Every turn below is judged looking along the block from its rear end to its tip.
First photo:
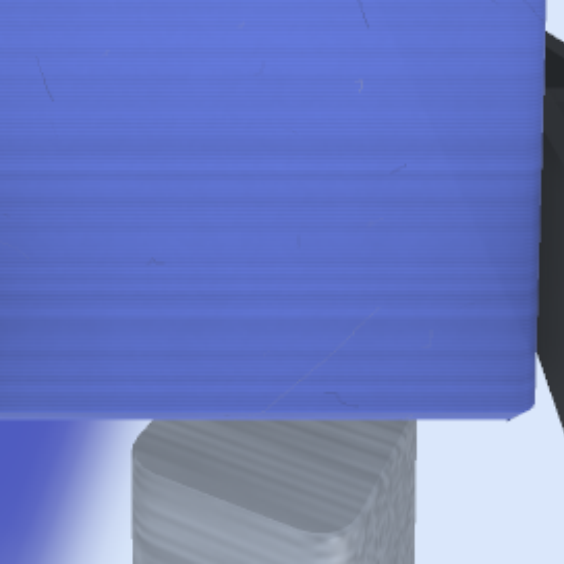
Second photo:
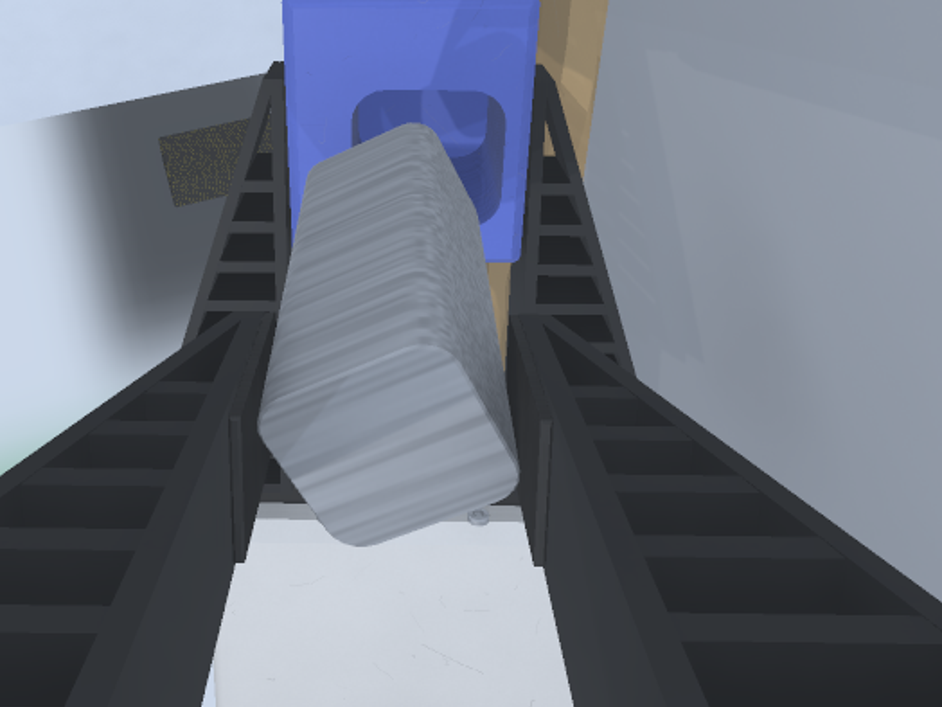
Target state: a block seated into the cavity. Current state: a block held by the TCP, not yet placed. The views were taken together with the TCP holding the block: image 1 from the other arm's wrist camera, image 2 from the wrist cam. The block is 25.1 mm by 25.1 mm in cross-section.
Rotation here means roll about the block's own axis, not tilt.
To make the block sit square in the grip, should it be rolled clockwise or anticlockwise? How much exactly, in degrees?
27° clockwise
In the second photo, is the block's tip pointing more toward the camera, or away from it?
Away
